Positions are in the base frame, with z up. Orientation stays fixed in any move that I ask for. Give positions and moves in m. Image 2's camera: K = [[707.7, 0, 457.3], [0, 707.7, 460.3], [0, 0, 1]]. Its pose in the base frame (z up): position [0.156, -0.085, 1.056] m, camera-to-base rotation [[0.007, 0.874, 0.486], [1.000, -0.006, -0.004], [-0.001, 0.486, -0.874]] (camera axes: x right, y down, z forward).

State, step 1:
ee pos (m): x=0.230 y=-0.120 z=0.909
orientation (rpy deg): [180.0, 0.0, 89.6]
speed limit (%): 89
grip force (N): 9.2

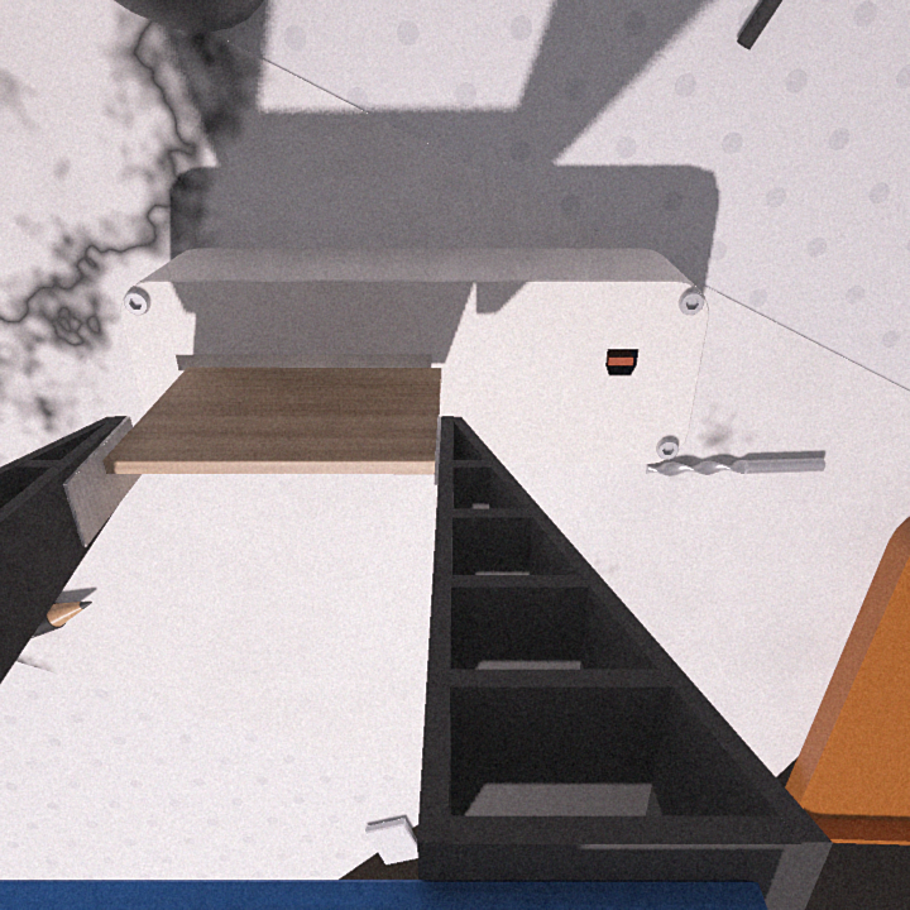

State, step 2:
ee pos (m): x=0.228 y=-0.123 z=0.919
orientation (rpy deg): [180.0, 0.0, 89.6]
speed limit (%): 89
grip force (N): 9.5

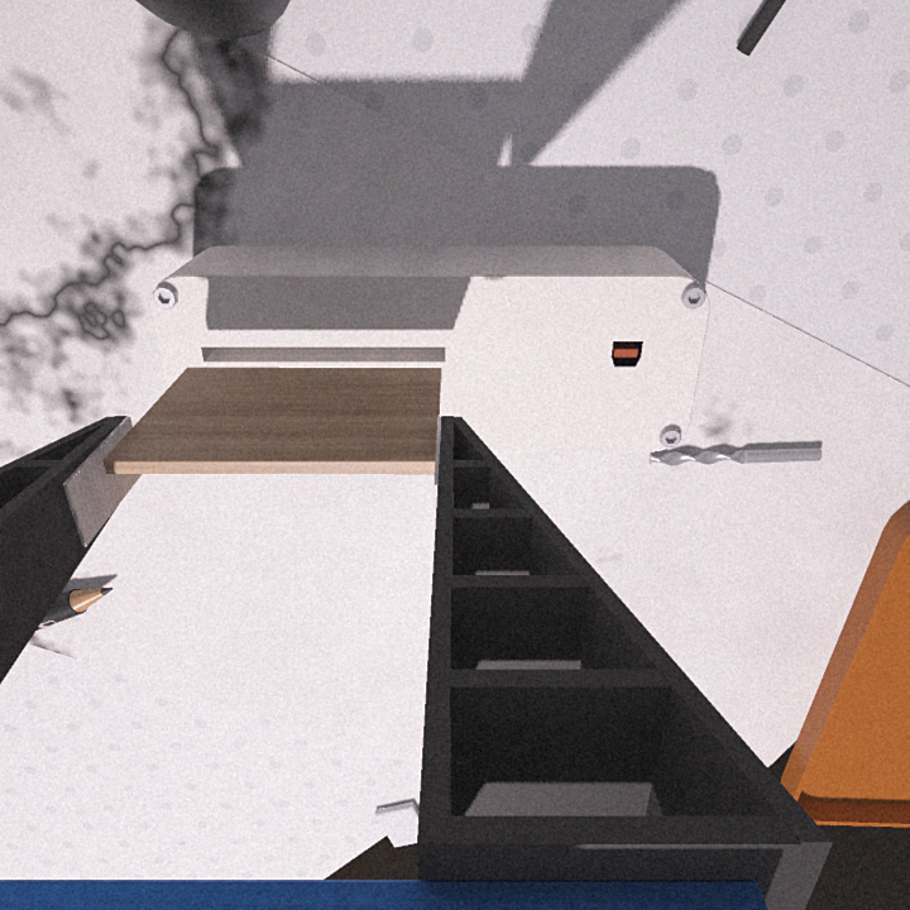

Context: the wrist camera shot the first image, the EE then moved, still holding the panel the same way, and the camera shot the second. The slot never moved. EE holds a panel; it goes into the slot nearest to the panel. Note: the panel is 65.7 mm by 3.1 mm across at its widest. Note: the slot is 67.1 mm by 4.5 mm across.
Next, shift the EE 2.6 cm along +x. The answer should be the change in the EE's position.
x=0.026 y=0.000 z=0.000
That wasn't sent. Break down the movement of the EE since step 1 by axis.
x=-0.002 y=-0.003 z=0.010
